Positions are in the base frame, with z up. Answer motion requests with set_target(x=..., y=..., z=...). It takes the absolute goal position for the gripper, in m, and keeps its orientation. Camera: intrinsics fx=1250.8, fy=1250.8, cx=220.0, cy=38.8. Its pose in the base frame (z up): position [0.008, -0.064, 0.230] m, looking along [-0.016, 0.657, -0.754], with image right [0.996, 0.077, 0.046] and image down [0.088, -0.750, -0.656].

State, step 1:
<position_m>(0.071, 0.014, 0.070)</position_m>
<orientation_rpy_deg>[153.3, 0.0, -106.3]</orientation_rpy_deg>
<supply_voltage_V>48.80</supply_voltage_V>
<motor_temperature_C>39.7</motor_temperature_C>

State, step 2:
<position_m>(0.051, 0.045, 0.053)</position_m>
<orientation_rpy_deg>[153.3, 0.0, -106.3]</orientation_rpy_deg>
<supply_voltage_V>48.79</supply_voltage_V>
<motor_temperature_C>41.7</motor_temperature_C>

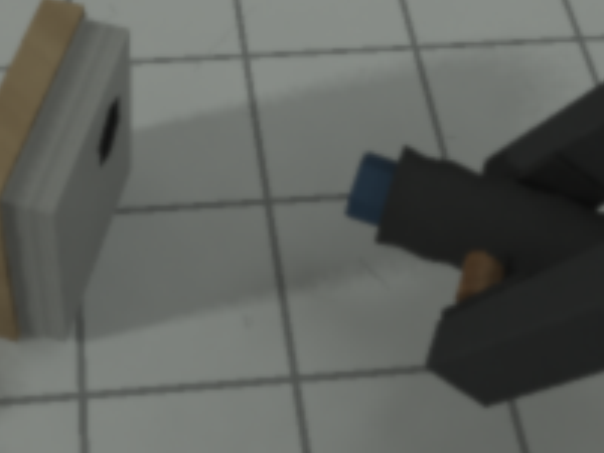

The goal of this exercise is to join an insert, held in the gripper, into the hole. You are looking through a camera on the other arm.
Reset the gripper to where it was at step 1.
set_target(x=0.071, y=0.014, z=0.070)
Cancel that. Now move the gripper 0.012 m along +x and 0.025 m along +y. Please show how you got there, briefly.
Now at (0.051, 0.045, 0.053)
Move by (0.012, 0.025, 0.000)
x: 0.051 + 0.012 = 0.063
y: 0.045 + 0.025 = 0.070
z: 0.053 + 0.000 = 0.053
=> set_target(x=0.063, y=0.070, z=0.053)
